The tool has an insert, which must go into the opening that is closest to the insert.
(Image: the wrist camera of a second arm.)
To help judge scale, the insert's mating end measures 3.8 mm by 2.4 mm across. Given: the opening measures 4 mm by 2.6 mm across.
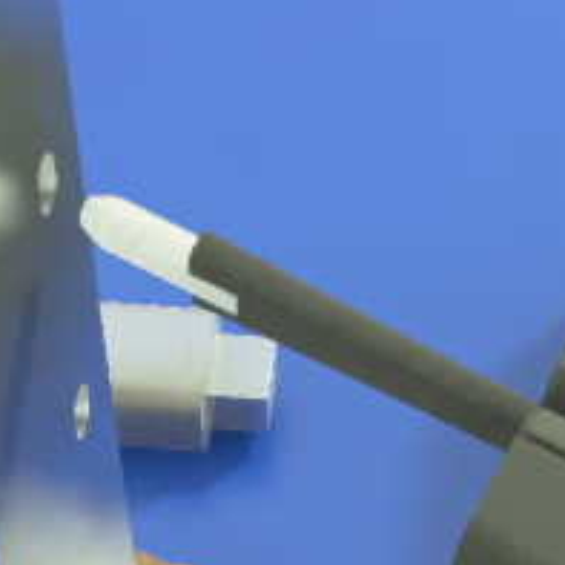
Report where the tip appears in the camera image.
(87, 211)

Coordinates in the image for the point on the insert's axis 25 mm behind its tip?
(492, 413)

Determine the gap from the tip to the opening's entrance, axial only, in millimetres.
2.2 mm

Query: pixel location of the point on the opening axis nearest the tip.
(85, 188)

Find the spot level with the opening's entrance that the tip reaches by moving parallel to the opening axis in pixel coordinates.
(49, 205)

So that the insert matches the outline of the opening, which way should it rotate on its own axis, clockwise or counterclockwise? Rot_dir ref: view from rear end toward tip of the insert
clockwise

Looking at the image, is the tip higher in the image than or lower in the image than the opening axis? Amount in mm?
lower, 1.2 mm

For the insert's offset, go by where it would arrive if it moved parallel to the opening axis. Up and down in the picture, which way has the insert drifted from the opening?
Down

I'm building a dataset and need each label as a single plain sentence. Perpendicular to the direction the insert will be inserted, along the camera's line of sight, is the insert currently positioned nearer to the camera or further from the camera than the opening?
It is positioned further from the camera.

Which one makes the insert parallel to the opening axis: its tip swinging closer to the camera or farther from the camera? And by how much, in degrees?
closer, 3°

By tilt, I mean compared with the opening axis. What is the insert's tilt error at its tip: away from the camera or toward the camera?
The tip is off by 3° away from the camera.

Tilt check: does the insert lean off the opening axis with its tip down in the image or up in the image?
up

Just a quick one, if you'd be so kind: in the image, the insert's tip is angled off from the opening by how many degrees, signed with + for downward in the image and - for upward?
-17°
